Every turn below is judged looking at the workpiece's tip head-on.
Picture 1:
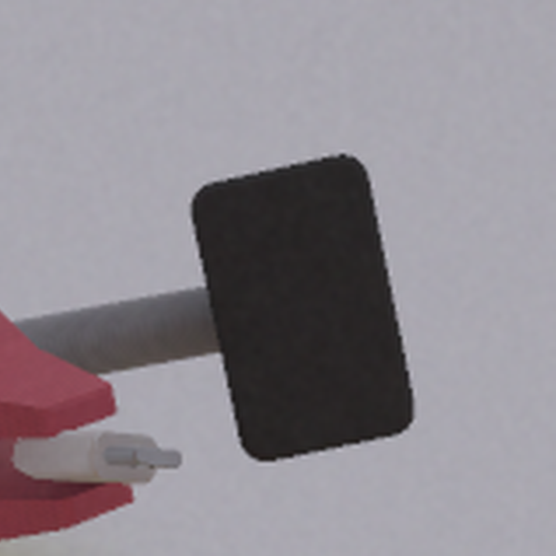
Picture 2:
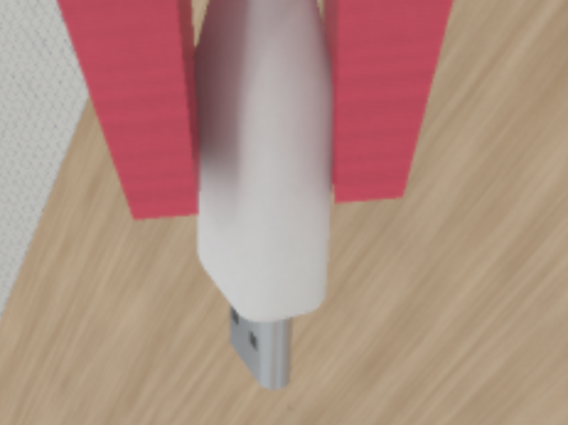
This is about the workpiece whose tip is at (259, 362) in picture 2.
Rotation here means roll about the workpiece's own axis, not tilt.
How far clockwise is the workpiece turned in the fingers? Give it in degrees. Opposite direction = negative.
21
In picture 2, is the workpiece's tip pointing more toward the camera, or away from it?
away
